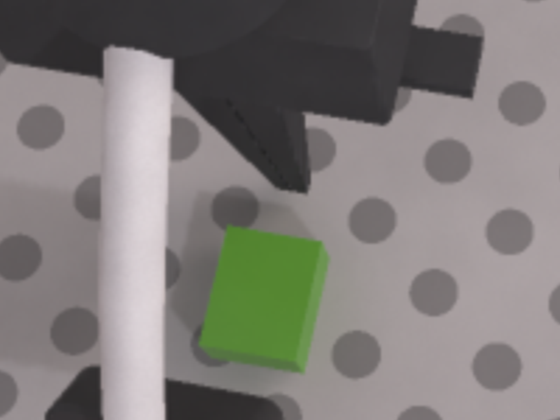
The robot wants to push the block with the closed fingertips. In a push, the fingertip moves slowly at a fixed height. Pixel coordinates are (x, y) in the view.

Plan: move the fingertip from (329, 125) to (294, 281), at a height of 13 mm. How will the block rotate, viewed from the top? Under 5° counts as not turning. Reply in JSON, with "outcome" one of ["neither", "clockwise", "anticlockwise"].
{"outcome": "clockwise"}
